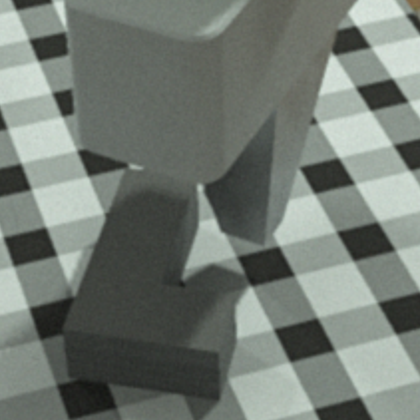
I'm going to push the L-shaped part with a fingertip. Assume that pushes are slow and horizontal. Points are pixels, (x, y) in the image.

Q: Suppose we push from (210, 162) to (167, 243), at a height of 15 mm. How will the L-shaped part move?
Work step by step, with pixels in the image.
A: In the image, it goes mostly down.
The center of mass is at (147, 289). Projected to the push's height, it's at (147, 282).
The push's line passes through the center of mass.
Pushing down, through the center of mass, slides it with almost no turn.
Answer: It slides along with almost no turn.
